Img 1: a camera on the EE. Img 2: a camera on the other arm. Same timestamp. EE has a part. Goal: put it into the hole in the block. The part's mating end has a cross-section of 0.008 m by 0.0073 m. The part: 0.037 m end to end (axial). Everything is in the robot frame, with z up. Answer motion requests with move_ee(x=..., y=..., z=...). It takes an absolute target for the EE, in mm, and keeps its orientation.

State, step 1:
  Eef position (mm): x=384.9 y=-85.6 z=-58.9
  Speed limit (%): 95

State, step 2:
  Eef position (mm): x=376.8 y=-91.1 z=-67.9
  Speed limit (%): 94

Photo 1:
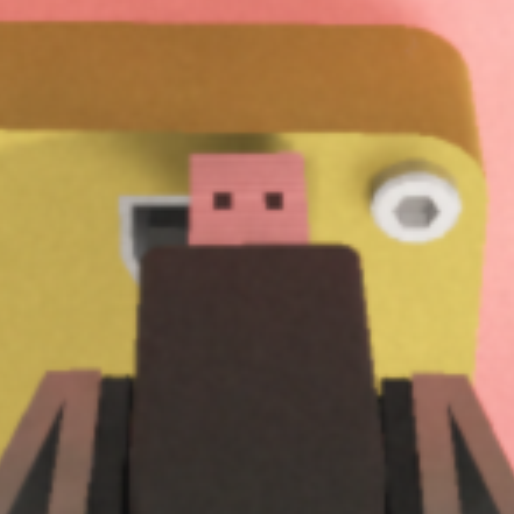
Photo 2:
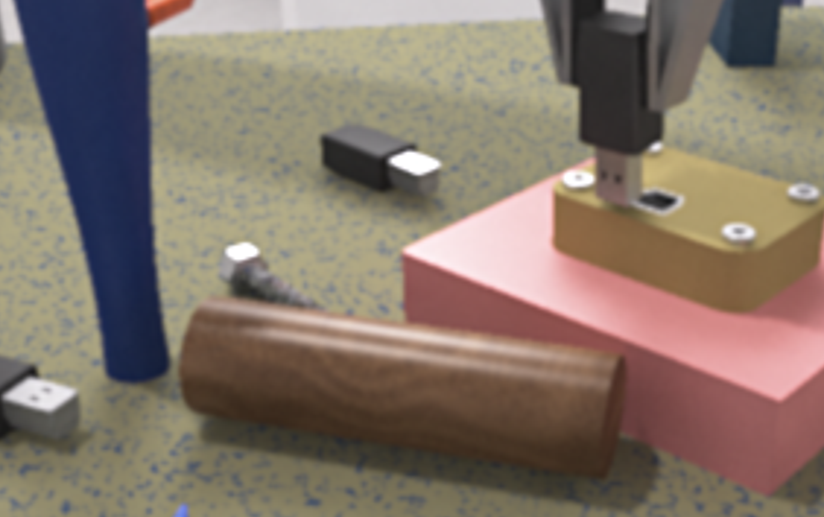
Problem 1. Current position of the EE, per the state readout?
x=376.8 y=-91.1 z=-67.9
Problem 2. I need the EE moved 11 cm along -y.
move_ee(x=376.8, y=-201.1, z=-67.9)
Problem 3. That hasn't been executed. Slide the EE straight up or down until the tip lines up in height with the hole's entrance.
move_ee(x=376.8, y=-91.1, z=-69.7)
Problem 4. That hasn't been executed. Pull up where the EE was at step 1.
x=384.9 y=-85.6 z=-58.9
